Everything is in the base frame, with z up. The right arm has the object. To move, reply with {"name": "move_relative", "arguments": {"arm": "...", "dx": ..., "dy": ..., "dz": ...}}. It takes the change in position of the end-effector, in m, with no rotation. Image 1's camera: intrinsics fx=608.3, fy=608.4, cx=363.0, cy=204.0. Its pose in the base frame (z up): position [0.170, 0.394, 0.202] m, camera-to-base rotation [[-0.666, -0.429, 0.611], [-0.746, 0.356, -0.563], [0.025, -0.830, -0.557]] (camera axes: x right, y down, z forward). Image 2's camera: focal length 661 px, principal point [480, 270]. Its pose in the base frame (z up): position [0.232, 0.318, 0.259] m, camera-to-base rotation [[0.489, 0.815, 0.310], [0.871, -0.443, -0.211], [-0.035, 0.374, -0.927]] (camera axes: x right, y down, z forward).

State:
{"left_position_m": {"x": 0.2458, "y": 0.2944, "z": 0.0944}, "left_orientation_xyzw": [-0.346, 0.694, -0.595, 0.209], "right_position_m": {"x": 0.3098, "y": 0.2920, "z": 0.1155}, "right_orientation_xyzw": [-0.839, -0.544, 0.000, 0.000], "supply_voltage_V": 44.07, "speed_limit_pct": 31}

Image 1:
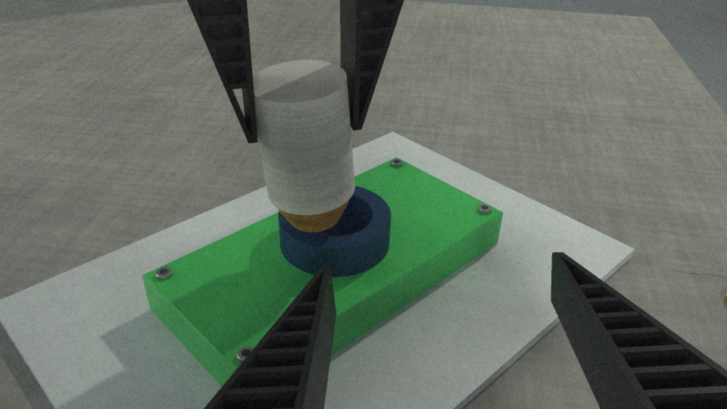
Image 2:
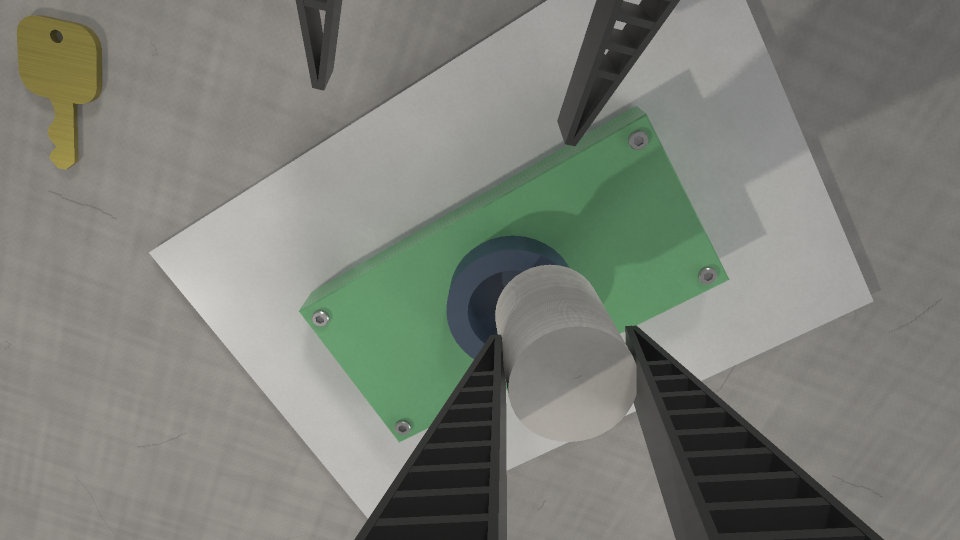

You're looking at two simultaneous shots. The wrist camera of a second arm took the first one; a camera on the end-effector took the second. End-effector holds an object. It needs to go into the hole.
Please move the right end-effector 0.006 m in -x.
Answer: {"name": "move_relative", "arguments": {"arm": "right", "dx": -0.0060, "dy": 0.0000, "dz": 0.0000}}

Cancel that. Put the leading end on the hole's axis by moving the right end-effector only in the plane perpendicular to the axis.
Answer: {"name": "move_relative", "arguments": {"arm": "right", "dx": 0.0023, "dy": -0.0107, "dz": 0.0000}}
